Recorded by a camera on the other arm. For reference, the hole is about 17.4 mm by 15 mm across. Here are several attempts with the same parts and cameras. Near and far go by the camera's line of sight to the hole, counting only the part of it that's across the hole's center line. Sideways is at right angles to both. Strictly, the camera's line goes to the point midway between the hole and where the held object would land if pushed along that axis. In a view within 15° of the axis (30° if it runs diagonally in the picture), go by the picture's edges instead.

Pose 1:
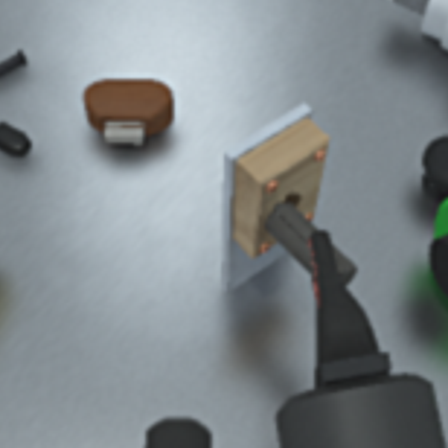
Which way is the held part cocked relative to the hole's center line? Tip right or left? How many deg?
1° left
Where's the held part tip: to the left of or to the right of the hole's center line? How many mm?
5 mm left
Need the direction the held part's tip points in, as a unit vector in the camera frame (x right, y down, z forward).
[-0.61, -0.65, 0.46]

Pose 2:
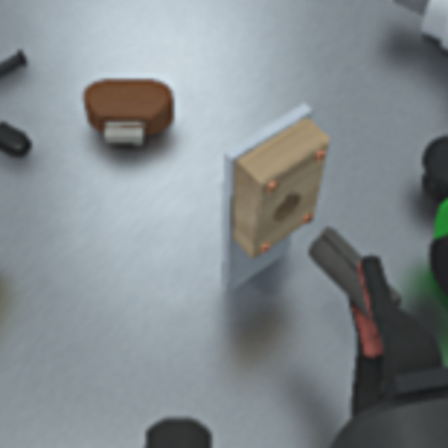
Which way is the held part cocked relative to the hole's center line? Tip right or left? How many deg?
0°
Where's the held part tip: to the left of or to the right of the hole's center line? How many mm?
0 mm
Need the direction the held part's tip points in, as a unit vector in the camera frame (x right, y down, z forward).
[-0.60, -0.67, 0.42]
